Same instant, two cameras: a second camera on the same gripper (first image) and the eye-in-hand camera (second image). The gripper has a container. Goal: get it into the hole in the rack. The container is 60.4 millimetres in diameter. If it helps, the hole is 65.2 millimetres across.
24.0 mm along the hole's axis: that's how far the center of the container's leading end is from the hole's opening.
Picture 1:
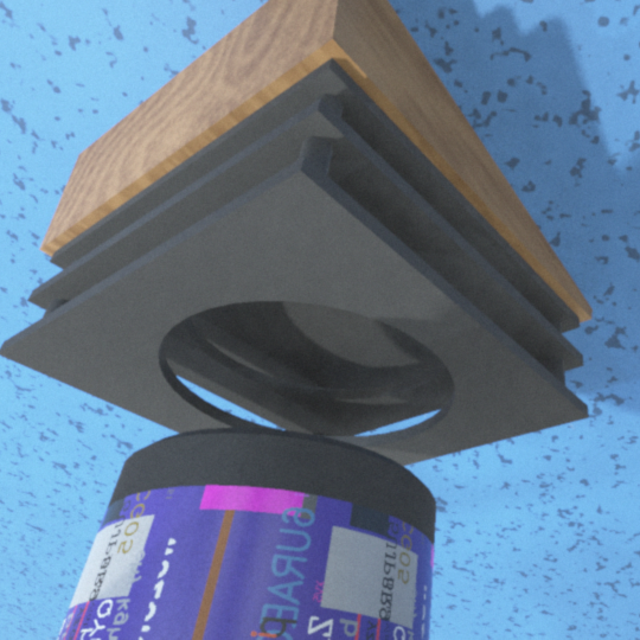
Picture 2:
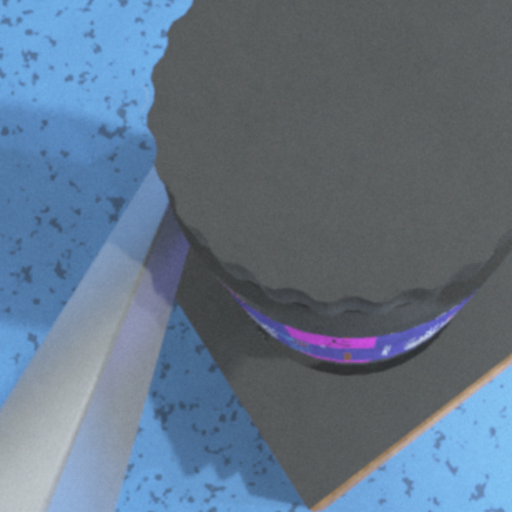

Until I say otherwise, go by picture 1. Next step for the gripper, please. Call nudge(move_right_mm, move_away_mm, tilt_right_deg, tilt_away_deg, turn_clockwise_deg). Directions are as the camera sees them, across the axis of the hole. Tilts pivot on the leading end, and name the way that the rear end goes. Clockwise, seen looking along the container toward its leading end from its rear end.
nudge(0.7, 1.5, 0, 0, 0)
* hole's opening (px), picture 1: (310,387)
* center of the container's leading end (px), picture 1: (286,489)
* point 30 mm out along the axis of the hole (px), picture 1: (283,522)
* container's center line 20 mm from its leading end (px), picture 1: (264,598)
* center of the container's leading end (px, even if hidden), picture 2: (351,238)
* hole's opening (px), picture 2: (351,253)
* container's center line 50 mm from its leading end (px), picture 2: (352,172)
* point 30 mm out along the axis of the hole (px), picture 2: (350,225)
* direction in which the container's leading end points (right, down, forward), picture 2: [0.00, 0.33, 0.94]
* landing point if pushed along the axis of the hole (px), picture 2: (351,259)
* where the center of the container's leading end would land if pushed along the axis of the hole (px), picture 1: (308,383)
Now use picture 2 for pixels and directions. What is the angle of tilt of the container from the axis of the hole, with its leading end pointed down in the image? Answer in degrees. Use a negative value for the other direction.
0
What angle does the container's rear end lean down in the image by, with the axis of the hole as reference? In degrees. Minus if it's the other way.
0
